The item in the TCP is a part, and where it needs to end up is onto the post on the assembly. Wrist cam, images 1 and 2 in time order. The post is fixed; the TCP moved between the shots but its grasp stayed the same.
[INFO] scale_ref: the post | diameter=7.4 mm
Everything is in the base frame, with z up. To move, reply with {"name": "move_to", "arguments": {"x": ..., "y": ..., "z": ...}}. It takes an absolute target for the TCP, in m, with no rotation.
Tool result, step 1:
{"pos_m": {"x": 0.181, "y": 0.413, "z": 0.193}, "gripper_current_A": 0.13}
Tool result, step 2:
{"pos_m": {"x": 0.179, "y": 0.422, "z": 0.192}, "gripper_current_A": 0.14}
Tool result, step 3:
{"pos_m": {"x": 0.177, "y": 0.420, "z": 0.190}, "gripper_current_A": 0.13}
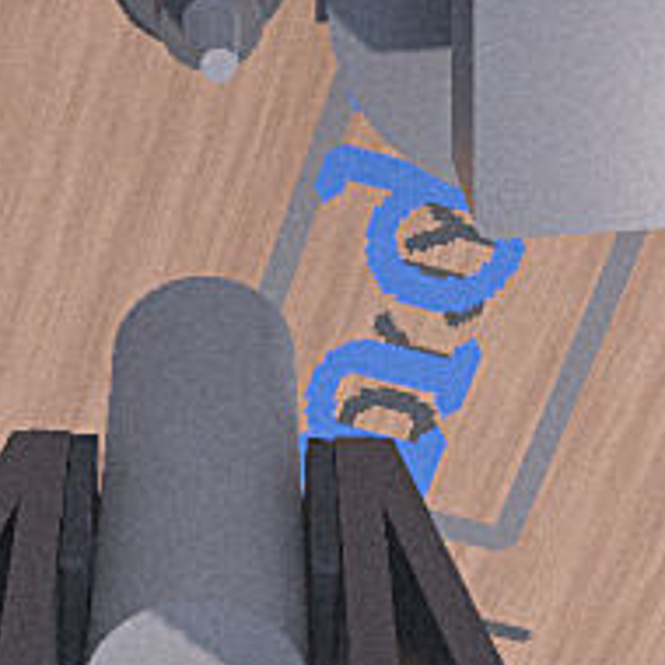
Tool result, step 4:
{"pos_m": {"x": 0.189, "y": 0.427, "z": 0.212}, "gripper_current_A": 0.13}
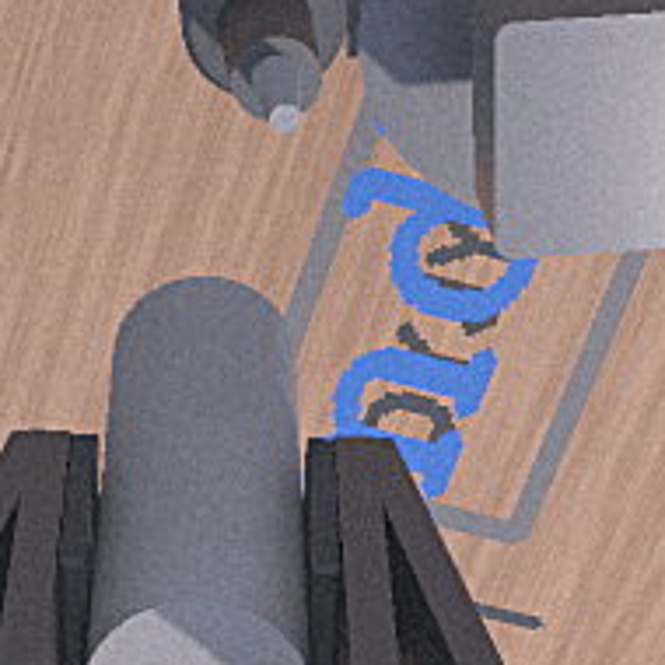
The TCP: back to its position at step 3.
{"name": "move_to", "arguments": {"x": 0.177, "y": 0.420, "z": 0.190}}
